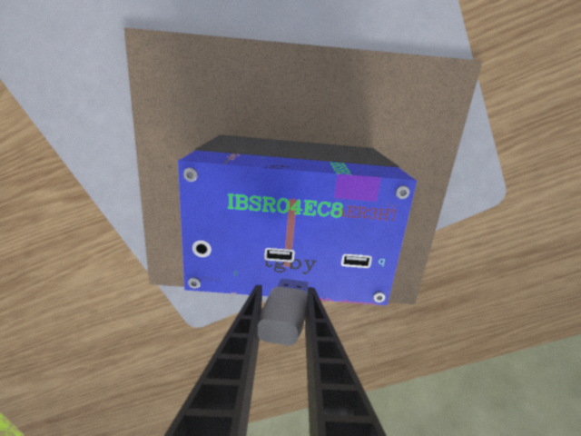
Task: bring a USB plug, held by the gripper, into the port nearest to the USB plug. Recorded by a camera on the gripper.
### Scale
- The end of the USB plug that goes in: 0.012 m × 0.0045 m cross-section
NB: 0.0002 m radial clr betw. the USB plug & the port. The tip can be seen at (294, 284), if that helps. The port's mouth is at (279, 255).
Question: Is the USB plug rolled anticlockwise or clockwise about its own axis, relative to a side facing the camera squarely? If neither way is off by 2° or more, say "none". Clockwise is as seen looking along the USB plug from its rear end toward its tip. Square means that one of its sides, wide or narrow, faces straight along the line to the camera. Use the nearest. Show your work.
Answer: Across its tip, its midline runs from (280, 282) to (308, 286)
Square to the camera, that would run from (281, 279) to (307, 289)
So it's rolled about 14° anticlockwise
Answer: Anticlockwise
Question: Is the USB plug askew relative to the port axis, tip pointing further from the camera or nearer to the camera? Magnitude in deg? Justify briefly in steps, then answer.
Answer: If it were straight, the USB plug would be seen about 34° from end-on
It's seen about 28° from end-on
Its rear end leans 34 - 28 = 6° nearer to the camera, so its tip points further from the camera
Answer: Further, 6°
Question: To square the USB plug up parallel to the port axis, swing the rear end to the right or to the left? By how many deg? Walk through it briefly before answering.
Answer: Tip at (294, 284)
30 mm back along its center line: (279, 325)
If it were straight, that would be at (294, 335)
The difference has a component of 15.2 px to the left
At about 2.99 px/mm, that's 15.2 / 2.99 = 5.1 mm
Its rear end leans asin(5.1 / 30) = 10° that way, so its tip points to the right
Answer: Right, 10°
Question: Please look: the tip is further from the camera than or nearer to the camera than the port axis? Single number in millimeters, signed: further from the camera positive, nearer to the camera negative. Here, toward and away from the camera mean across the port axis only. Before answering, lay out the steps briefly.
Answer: Tip at (294, 284), port at (279, 255)
Gap along the axis ≈ 20.1 mm
Pushed straight in, it lands at (294, 260)
Its miss has a component of 5.2 px further from the camera
Scale that way ≈ 1.83 px/mm
Offset = 5.2 / 1.83 = 2.8 mm
Answer: 2.8
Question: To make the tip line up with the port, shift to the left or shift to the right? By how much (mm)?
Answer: Left, 7.3 mm
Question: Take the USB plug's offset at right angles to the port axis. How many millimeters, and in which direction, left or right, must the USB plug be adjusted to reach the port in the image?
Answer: 7.3 mm, left
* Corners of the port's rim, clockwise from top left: (266, 249), (292, 251), (291, 260), (266, 258)
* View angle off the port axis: 29°
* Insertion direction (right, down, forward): [0.01, -0.37, 0.93]
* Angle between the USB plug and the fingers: 12°
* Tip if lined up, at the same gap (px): (277, 277)
